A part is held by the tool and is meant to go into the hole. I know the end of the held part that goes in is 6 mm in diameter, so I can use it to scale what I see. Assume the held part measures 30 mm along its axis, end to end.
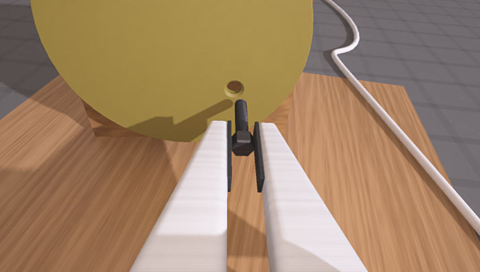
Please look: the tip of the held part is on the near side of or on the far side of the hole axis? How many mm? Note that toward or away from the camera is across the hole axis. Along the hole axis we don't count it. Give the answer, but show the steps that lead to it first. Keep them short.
Tip at [240, 103], hole at [234, 89]
Gap along the axis ≈ 5.1 mm
Pushed straight in, it lands at [240, 97]
Its miss has a component of 8.9 px to the far side
Scale that way ≈ 1.72 px/mm
Offset = 8.9 / 1.72 = 5.2 mm
Final answer: Far side, 5.2 mm
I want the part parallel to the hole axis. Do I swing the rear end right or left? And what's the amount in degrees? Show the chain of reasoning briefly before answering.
Tip at [240, 103]
30 mm back along its center line: [242, 149]
If it were straight, that would be at [244, 147]
The difference has a component of 2.1 px left
At about 2.46 px/mm, that's 2.1 / 2.46 = 0.9 mm
Its rear end leans asin(0.9 / 30) = 2° that way, so its tip points right
Final answer: Right, 2°
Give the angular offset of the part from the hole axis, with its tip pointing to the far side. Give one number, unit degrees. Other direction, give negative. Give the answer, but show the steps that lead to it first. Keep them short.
Tip at [240, 103]
30 mm back along its center line: [242, 149]
If it were straight, that would be at [244, 147]
The difference has a component of 1.9 px to the far side
At about 1.75 px/mm, that's 1.9 / 1.75 = 1.1 mm
Its rear end leans asin(1.1 / 30) = 2° that way, so its tip points to the near side
Final answer: -2
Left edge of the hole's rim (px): [226, 89]
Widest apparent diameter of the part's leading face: 12 px
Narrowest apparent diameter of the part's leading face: 10 px
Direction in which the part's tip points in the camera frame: [-0.03, -0.70, 0.71]
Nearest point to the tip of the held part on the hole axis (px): [234, 95]
